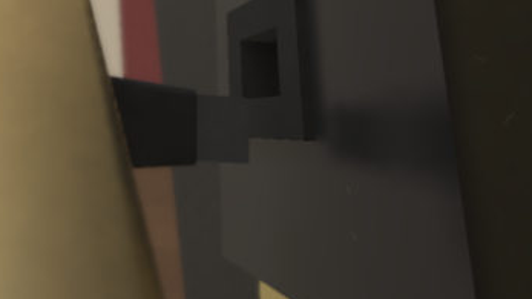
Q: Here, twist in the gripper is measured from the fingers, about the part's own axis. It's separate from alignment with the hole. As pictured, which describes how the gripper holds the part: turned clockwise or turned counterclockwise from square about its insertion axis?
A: It's held turned counterclockwise from square.

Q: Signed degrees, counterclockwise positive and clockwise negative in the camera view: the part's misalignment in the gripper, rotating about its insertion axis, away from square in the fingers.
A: 28.8°

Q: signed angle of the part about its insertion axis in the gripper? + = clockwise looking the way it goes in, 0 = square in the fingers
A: -28.8°

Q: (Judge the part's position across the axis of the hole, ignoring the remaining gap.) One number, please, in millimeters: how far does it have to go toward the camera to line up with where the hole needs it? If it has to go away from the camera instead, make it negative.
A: -7 mm

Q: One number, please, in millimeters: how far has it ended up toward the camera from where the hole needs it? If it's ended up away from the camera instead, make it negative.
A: +7 mm

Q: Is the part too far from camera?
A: No

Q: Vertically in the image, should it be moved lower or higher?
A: Higher

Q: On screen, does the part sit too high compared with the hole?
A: No

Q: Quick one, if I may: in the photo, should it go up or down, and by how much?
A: Up, 9 mm

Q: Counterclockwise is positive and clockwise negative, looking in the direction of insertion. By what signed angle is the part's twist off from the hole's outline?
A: -3.4°

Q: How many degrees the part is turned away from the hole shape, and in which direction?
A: 3.4° clockwise

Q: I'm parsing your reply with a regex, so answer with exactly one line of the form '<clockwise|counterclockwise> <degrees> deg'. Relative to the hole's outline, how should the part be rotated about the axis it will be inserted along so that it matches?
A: counterclockwise 3.4 deg
